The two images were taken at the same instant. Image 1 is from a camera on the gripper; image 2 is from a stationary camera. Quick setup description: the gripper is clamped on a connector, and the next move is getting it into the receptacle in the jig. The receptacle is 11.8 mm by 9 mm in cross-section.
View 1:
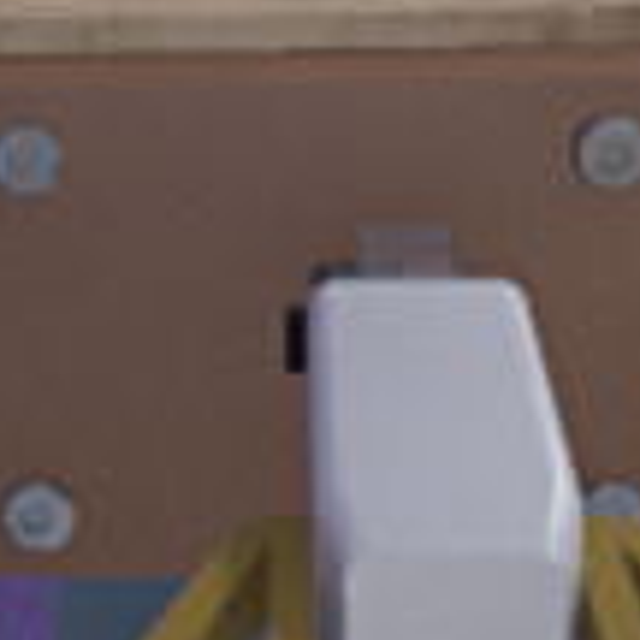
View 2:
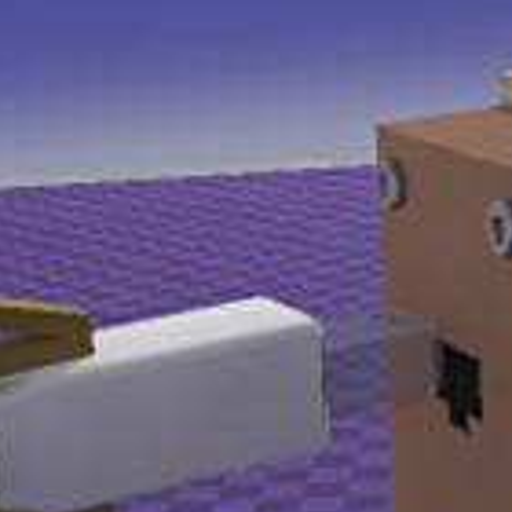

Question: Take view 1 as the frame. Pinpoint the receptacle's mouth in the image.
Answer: (358, 338)

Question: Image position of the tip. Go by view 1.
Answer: (403, 297)

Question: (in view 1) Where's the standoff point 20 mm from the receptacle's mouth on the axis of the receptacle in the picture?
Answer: (368, 419)

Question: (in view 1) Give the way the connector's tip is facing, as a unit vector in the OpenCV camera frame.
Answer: [0.08, -0.27, 0.96]

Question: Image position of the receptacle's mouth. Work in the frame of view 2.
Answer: (457, 378)

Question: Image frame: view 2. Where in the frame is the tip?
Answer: (415, 345)

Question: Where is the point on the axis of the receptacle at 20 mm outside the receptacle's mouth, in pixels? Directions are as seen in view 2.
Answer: (287, 411)

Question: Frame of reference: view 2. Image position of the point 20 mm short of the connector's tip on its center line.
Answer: (254, 382)

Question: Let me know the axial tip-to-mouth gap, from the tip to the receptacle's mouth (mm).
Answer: 3.1

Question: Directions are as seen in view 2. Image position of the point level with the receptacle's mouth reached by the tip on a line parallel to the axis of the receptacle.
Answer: (441, 341)

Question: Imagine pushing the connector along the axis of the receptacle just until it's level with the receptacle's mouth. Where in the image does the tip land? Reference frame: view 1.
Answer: (401, 287)

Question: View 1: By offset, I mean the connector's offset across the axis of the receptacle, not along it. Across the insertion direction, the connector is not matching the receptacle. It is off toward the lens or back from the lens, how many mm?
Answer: Toward the lens, 3.4 mm.

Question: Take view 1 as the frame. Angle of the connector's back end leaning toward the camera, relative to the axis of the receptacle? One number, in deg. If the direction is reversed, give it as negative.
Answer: -6
